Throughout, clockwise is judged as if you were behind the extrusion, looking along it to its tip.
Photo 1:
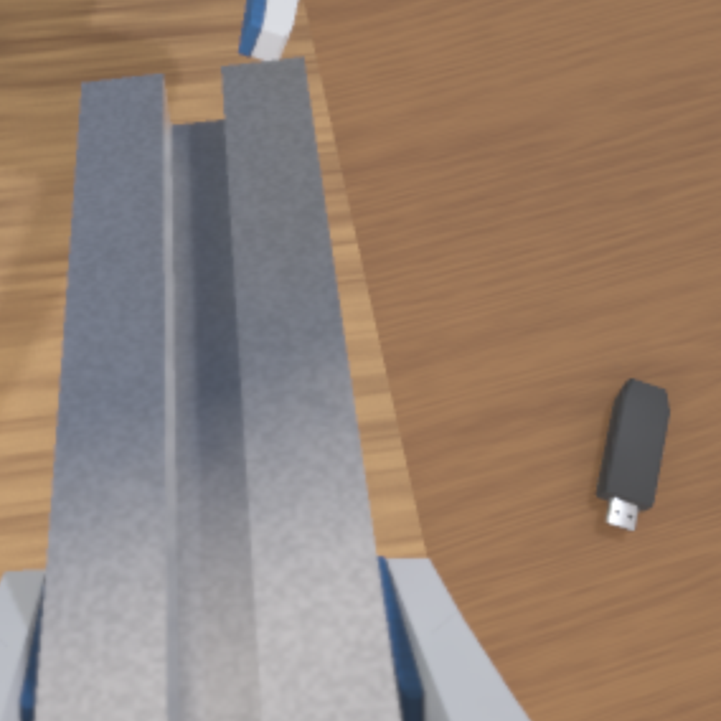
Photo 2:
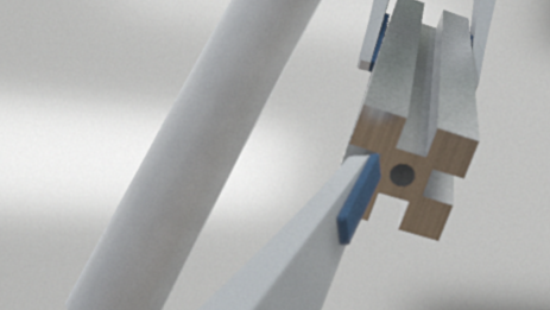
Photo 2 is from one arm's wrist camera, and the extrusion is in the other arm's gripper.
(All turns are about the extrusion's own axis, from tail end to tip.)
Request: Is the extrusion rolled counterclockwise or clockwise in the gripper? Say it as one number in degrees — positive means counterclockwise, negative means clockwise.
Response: +5
